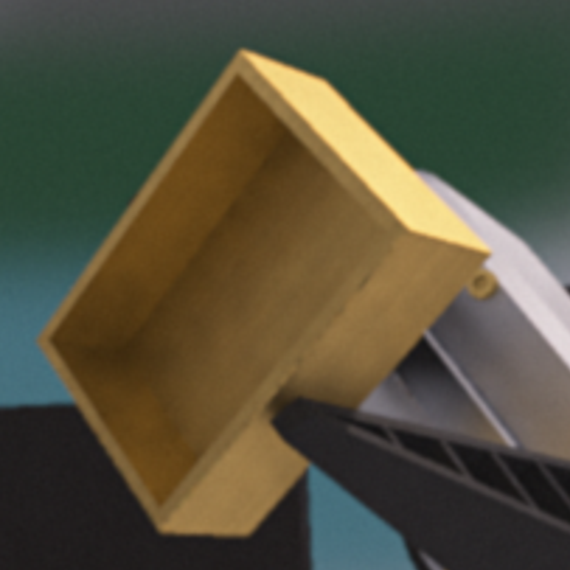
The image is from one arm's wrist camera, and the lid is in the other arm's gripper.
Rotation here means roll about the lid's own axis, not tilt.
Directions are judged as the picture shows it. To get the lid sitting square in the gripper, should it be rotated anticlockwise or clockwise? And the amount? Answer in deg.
4° clockwise
